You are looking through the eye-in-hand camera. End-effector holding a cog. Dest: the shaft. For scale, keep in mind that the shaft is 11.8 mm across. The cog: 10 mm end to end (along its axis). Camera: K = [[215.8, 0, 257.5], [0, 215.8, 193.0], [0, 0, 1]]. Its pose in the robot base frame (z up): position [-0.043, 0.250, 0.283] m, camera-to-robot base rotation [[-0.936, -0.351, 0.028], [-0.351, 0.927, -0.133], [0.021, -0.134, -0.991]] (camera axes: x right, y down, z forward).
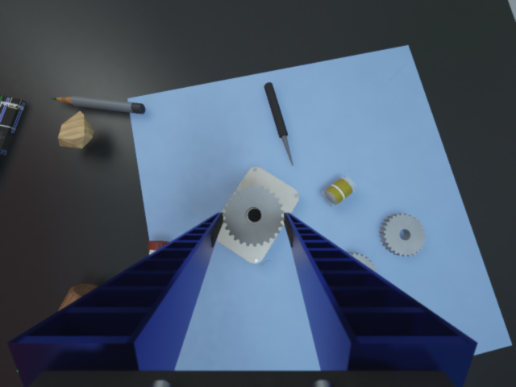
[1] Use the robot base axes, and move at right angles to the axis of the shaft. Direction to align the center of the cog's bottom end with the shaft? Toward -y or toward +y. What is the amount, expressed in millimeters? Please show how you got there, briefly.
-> Move to the right ≈ 0.7 mm, along [-0.94, -0.35, 0.00]
Move toward the bottom of the picture ≈ -0.5 mm, along [-0.35, 0.94, 0.00]
y: 0.7 × -0.35 + -0.5 × 0.94 = -0.7 mm
So: 0.7 mm -y
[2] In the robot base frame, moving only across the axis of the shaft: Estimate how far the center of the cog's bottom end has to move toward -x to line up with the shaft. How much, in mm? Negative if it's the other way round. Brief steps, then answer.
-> Move to the right ≈ 0.7 mm, along [-0.94, -0.35, 0.00]
Move toward the bottom of the picture ≈ -0.5 mm, along [-0.35, 0.94, 0.00]
x: 0.7 × -0.94 + -0.5 × -0.35 = -0.5 mm
So: 0.5
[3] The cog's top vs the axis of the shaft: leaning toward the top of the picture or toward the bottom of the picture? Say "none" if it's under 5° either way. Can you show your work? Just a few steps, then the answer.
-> Bottom at [253, 215]
10 mm back along its center line: [253, 215]
If it were straight, that would be at [253, 215]
The difference has a component of 0.0 px toward the bottom of the picture
At about 1.32 px/mm, that's 0.0 / 1.32 = 0.0 mm
Its top leans asin(0.0 / 10) = 0° that way
So: none
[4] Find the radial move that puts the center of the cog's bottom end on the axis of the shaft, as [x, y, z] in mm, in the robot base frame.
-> [-0.5, -0.7, 0.0]
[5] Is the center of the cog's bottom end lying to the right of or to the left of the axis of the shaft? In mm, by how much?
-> 0.7 mm left
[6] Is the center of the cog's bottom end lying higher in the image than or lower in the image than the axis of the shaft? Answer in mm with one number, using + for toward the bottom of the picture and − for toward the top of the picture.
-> 0.5
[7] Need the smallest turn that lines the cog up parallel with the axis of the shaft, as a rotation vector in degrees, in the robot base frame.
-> [0, -1, 0]
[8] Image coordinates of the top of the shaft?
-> [254, 215]
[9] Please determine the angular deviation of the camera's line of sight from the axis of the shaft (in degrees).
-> 2
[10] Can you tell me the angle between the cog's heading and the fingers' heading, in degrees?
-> 23
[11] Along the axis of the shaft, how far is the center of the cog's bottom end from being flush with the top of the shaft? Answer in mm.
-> Can't tell exactly from nearly end-on: probably 0 to 18 mm. A look from the side would settle it.
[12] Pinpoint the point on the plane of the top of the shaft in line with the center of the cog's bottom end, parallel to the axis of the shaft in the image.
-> [253, 215]
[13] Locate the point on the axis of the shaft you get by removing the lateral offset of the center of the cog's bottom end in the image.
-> [254, 214]
